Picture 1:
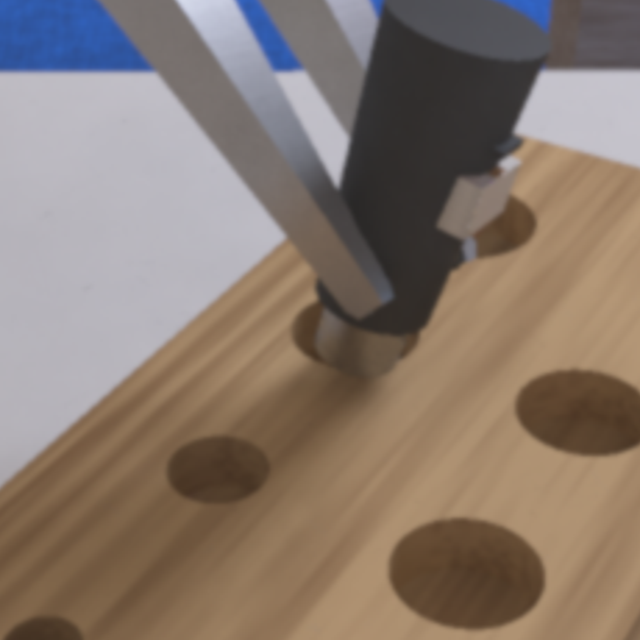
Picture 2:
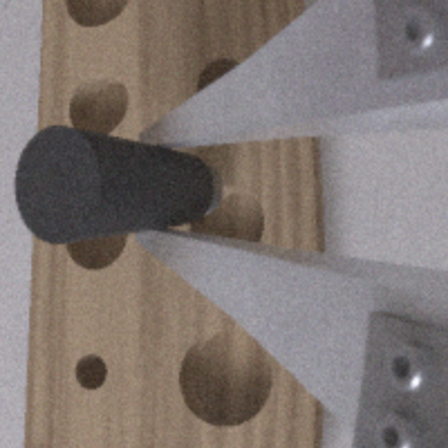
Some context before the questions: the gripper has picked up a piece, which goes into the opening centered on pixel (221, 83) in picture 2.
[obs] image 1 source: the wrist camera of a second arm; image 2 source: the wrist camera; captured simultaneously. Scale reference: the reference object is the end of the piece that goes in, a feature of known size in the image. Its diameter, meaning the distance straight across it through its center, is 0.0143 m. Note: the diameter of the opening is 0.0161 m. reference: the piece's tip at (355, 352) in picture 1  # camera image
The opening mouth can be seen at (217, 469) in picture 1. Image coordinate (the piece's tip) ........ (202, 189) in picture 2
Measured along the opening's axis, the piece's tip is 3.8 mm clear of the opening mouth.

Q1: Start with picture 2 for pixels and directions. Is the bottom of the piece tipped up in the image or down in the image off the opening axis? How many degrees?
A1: 9 deg up
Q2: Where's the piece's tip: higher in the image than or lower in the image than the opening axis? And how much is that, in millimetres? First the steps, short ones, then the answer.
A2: Bottom at (202, 189), opening at (221, 83)
Gap along the axis ≈ 3.8 mm
Pushed straight in, it lands at (207, 192)
Its miss has a component of 105.2 px down in the image
Scale that way ≈ 3.24 px/mm
Offset = 105.2 / 3.24 = 32.5 mm
=> 32.5 mm lower
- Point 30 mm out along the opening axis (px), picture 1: (211, 310)
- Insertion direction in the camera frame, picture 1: [0.00, 0.80, 0.61]
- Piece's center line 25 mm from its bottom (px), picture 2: (151, 187)
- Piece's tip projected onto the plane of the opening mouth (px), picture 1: (354, 370)
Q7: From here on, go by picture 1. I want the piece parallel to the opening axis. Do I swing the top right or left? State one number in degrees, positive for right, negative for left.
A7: -15
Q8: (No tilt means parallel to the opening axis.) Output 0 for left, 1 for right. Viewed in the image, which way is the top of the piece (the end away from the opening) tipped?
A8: 1
